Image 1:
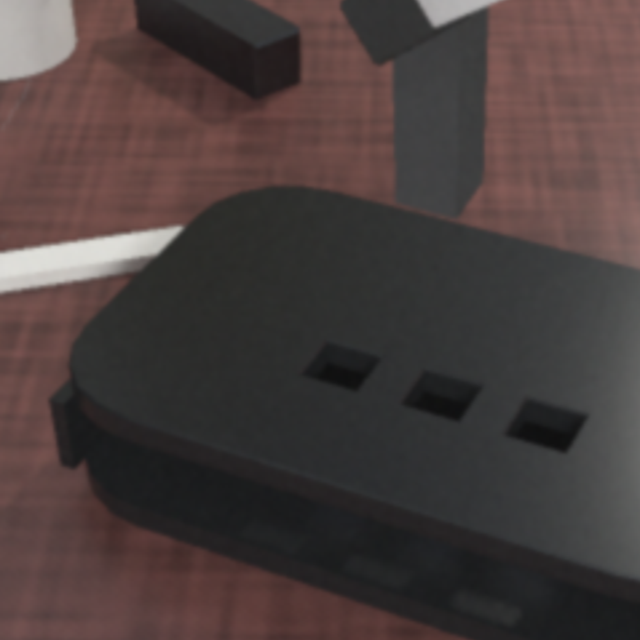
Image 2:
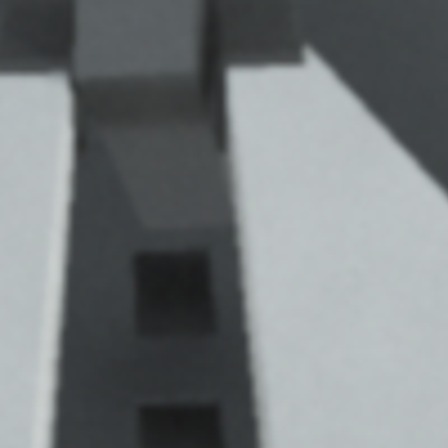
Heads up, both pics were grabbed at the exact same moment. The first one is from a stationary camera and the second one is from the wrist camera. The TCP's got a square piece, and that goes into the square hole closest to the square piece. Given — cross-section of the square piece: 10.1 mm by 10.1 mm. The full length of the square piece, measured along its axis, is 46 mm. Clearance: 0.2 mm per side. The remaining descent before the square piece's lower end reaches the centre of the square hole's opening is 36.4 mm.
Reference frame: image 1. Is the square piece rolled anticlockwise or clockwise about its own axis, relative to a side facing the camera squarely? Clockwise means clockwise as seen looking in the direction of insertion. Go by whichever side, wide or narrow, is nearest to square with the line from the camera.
Clockwise
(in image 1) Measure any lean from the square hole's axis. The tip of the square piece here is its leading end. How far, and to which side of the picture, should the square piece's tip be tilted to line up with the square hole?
2° to the left
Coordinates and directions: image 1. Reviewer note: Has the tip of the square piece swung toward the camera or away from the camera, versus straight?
The tip has swung 6° away from the camera.
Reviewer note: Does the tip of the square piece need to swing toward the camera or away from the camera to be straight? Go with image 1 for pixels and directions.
The tip needs to swing 6° toward the camera.
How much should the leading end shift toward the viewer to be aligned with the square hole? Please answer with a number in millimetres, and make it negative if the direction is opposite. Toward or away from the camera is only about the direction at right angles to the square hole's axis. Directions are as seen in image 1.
3.0
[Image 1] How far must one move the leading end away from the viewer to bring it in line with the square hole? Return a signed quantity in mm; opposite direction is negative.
-3.0
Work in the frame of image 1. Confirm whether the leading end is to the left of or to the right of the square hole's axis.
Left
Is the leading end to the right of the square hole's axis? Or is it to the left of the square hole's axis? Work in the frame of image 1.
Left
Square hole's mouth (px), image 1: (441, 393)
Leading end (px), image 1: (439, 192)
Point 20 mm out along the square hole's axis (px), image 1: (446, 294)
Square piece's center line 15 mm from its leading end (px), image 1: (440, 106)
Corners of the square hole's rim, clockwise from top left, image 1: (425, 368), (482, 384), (458, 420), (399, 403)
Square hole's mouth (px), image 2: (173, 290)
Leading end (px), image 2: (189, 180)
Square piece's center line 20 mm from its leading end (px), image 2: (168, 120)
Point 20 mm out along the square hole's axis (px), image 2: (172, 248)
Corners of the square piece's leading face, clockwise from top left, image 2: (143, 139), (231, 133), (237, 224), (145, 229)
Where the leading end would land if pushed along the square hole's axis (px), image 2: (188, 268)
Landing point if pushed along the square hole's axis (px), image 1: (431, 382)
